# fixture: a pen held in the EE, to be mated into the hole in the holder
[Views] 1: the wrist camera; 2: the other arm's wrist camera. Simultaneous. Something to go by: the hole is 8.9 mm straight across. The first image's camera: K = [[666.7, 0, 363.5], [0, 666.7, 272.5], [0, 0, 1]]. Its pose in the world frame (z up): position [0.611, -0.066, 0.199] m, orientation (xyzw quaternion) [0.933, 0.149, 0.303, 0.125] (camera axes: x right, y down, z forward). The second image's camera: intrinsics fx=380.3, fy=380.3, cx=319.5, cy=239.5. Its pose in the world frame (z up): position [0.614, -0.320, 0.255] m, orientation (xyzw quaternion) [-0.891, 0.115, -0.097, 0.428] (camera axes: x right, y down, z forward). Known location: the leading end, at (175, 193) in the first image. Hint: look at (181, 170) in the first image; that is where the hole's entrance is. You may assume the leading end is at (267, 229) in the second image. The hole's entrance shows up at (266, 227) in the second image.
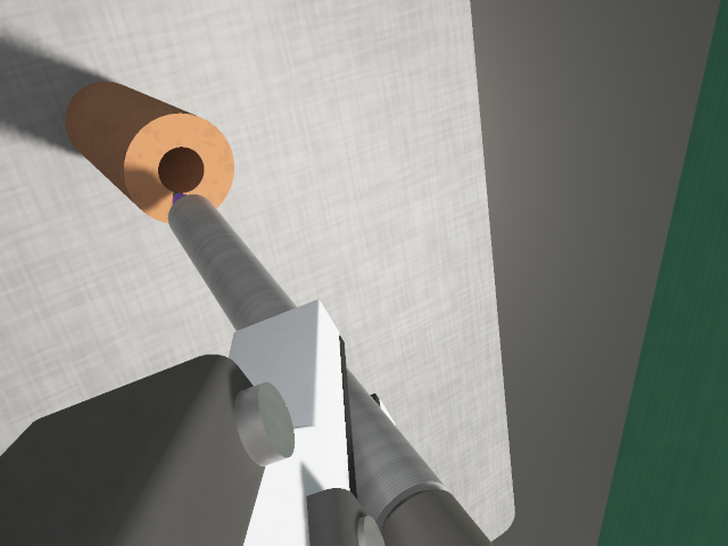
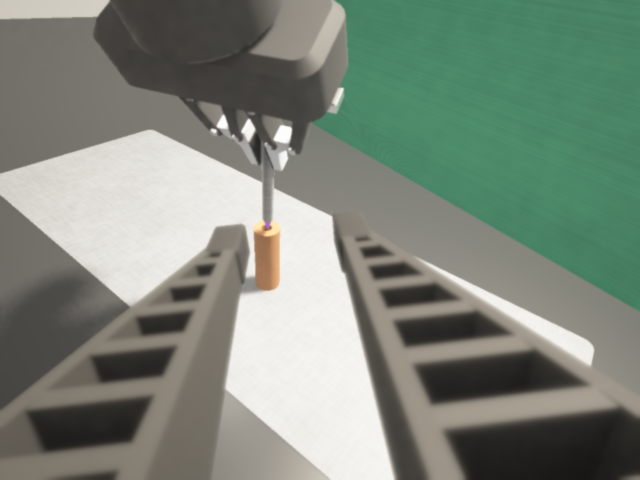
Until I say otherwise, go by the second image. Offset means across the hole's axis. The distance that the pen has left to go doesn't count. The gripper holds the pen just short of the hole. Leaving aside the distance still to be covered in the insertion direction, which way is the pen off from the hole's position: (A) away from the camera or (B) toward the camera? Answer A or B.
B

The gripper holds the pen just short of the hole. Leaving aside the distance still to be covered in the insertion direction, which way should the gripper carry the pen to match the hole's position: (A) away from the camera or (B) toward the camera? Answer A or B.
A

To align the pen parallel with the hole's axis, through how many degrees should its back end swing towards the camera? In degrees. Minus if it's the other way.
-7.5

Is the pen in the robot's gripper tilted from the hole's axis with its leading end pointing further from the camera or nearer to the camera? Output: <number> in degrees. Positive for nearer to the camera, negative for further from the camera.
-7.5

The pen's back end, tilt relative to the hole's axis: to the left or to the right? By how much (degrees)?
Right, 0.8 degrees

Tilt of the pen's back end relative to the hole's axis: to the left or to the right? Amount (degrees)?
Right, 0.8 degrees

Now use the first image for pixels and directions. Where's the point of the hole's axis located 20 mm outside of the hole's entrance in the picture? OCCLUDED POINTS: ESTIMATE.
(219, 194)

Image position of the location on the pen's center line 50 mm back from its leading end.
(270, 325)

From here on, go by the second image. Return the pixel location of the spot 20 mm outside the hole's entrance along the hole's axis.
(266, 206)

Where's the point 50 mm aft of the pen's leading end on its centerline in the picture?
(268, 177)

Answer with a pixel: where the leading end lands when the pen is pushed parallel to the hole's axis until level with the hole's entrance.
(267, 231)

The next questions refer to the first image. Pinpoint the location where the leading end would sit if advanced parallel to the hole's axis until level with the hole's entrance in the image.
(173, 192)

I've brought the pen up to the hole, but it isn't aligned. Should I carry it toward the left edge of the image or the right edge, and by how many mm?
The right edge, 2.0 mm
